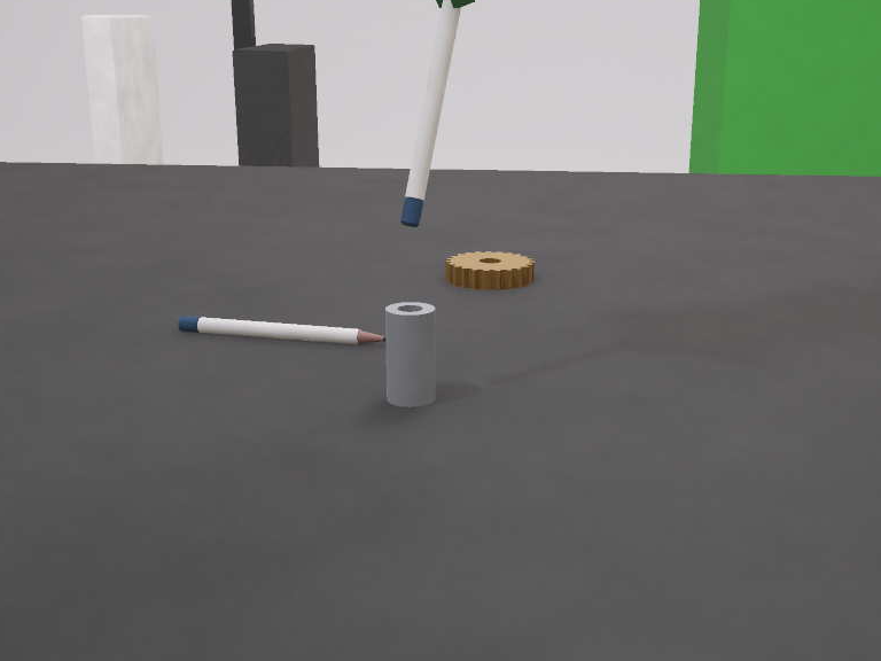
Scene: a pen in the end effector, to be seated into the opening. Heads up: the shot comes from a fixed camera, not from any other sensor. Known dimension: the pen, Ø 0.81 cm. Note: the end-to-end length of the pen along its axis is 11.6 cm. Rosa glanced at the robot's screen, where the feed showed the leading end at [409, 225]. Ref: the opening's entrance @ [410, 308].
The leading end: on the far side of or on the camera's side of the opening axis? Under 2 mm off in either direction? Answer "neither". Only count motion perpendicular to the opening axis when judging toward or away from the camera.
neither
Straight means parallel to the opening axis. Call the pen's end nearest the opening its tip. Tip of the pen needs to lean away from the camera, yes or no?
Yes
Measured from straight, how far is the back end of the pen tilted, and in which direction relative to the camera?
17°, away from the camera
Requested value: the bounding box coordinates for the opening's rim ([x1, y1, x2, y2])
[397, 305, 422, 311]
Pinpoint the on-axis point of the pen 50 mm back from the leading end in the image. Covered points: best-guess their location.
[431, 110]
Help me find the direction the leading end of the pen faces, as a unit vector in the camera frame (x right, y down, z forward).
[-0.18, 0.98, -0.03]
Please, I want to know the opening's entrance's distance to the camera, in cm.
46.6 cm
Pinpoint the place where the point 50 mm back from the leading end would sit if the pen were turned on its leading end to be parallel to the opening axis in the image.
[407, 105]
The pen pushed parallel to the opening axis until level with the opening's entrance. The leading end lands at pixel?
[410, 308]
